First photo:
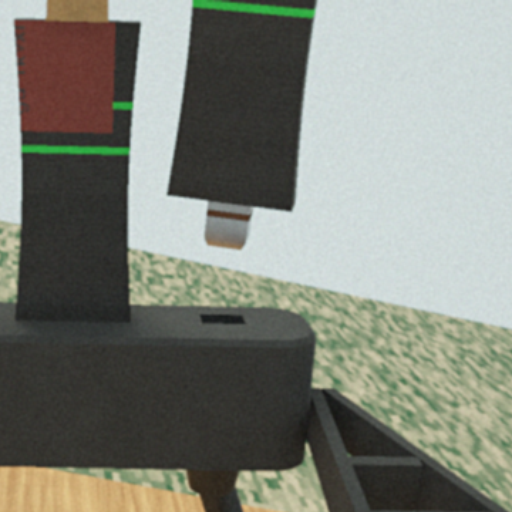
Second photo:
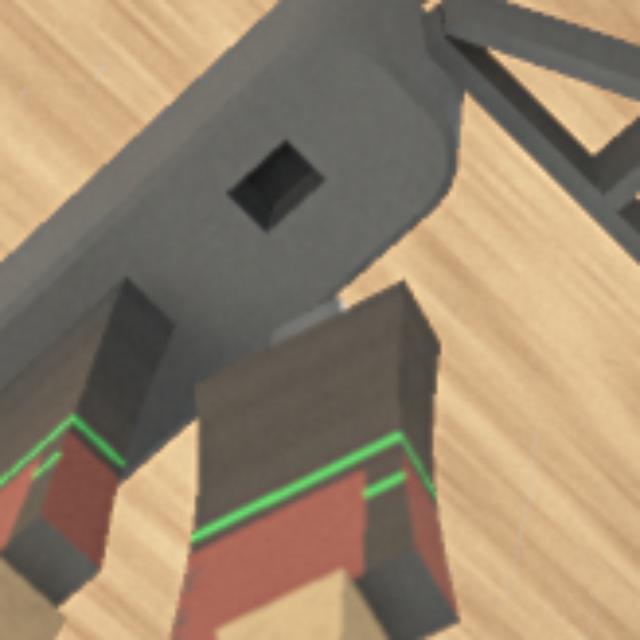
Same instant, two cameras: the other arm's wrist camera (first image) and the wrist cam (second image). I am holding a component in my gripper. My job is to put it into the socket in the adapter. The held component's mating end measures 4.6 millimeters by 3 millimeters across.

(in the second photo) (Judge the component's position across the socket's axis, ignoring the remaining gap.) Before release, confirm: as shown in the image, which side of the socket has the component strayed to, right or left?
Right

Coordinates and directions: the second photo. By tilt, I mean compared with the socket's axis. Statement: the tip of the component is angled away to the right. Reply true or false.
false

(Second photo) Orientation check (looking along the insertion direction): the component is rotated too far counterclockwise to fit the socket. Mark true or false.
False

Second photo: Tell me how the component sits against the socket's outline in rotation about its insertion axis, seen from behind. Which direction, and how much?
Clockwise, 15 degrees

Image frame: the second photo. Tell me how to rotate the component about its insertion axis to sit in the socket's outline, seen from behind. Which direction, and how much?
Counterclockwise, 15 degrees

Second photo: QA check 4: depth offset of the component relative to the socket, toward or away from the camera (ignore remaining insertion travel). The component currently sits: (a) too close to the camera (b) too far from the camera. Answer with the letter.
b

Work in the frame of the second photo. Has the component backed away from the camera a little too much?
Yes
